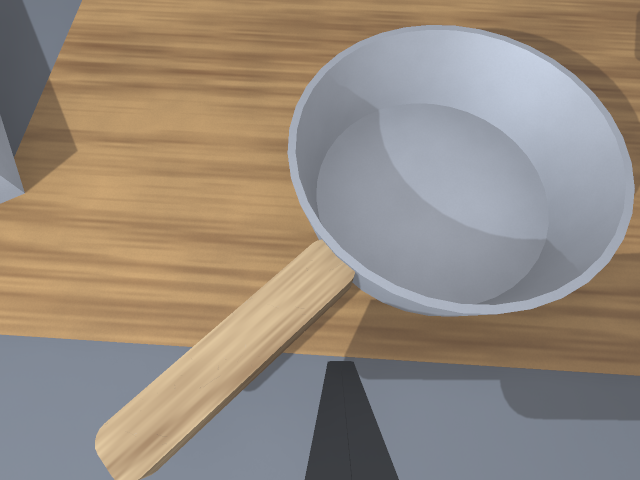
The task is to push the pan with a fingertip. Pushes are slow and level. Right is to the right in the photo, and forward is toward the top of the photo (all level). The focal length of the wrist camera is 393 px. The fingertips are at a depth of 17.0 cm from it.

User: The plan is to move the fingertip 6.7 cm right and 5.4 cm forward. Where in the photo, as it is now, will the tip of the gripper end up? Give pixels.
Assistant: (475, 249)

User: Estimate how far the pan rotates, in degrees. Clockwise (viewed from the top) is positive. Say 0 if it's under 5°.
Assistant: -26

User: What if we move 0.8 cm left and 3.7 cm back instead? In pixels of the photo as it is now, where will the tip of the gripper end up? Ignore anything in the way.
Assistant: (321, 463)

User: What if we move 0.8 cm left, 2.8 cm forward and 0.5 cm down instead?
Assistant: (321, 303)

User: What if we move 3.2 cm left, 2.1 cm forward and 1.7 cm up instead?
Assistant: (263, 306)
